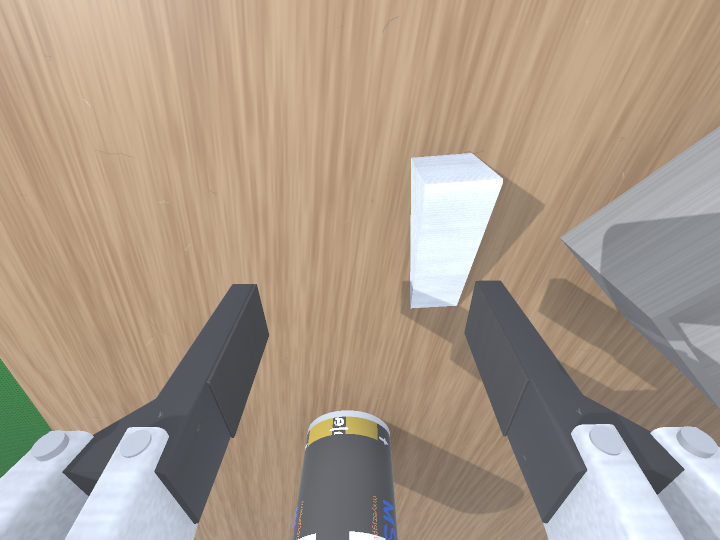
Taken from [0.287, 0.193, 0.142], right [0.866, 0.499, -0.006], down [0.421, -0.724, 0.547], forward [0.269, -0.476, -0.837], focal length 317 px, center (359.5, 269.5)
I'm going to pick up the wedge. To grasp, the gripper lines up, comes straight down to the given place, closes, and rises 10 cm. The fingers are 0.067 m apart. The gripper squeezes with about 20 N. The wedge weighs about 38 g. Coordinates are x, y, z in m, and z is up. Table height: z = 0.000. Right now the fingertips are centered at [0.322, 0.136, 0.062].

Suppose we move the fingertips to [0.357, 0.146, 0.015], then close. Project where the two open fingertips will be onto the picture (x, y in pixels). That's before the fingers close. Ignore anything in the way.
[367, 258] and [512, 256]

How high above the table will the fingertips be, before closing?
0.015 m

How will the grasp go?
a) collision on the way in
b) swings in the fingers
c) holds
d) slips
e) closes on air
c

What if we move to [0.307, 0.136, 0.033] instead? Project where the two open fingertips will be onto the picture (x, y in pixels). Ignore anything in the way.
[245, 247] and [417, 244]

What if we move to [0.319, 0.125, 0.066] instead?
[238, 336] and [441, 334]

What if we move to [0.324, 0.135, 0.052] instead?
[275, 293] and [464, 291]

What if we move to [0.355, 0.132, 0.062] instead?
[346, 353] and [533, 351]
